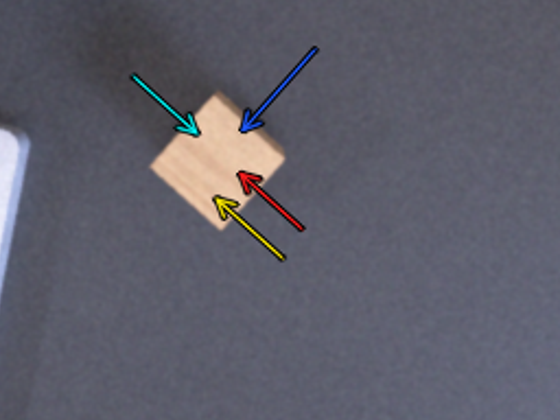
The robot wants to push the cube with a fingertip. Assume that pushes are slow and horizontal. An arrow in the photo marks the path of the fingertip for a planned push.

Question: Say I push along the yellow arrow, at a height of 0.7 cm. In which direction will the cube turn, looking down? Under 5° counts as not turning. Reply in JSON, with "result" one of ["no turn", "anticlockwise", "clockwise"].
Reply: {"result": "clockwise"}
